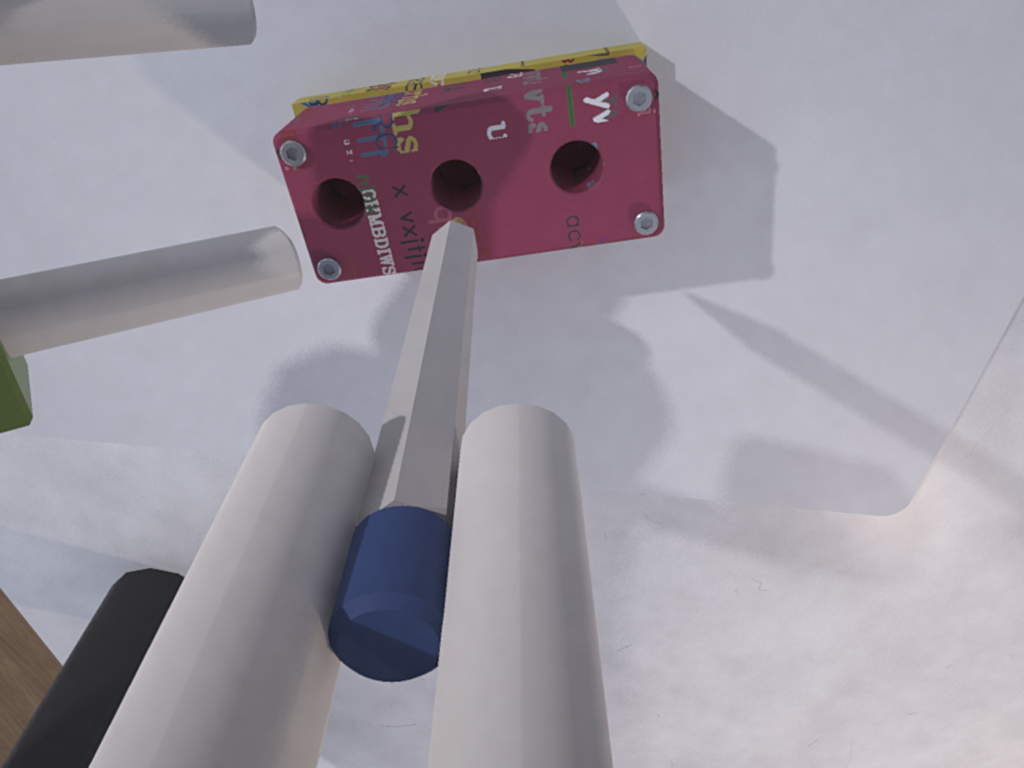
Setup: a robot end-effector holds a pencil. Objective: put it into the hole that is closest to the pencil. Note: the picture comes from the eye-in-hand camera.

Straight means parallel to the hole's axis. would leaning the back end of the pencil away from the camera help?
yes
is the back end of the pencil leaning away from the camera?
no
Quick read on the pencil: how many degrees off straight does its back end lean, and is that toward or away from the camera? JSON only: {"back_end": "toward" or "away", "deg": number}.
{"back_end": "toward", "deg": 4}
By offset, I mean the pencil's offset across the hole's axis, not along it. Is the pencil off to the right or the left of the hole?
It's off to the right.
